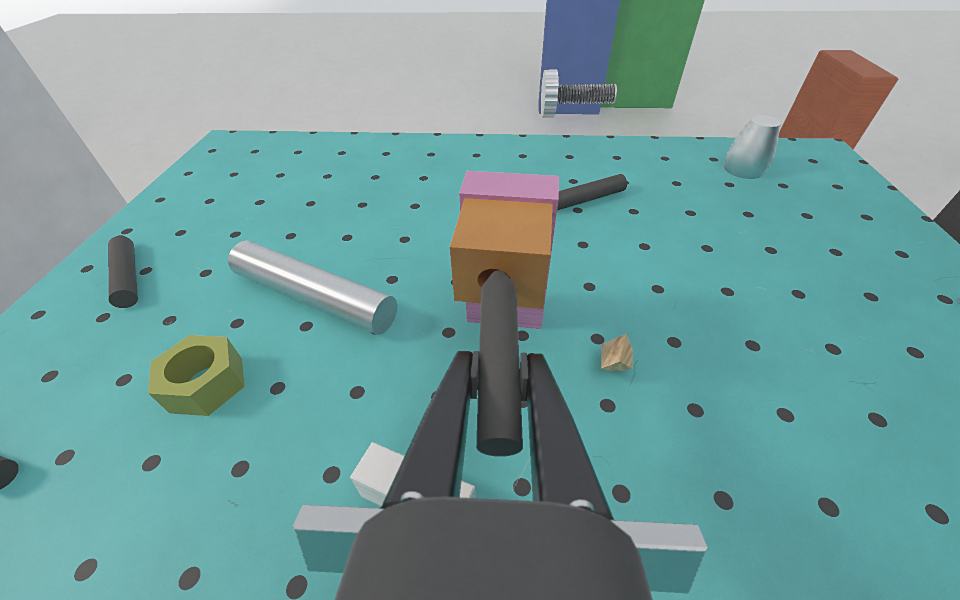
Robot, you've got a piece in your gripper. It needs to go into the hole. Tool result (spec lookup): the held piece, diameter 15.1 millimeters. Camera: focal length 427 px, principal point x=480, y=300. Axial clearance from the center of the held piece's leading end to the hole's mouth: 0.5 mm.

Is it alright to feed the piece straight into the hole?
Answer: Not yet. Swing the piece's tail end 7 deg left, pivoting on its tip. Move the piece 1.5 mm left and 4.6 mm away from the camera. Then guide it straight in.
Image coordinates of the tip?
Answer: x=498, y=275
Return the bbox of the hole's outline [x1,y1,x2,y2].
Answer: [477, 268, 511, 293]
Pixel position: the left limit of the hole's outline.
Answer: x=477, y=278
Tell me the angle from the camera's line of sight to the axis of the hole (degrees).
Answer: 44 deg
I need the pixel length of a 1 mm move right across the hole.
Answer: 2.2
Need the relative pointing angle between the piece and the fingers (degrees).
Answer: 21 deg
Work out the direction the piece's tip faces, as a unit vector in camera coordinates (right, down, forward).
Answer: [0.02, -0.75, 0.66]
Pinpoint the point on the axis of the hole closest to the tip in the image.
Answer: x=494, y=282
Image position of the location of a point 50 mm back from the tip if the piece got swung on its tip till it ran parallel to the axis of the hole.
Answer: x=483, y=368
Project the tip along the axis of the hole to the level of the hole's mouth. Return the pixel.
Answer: x=498, y=274
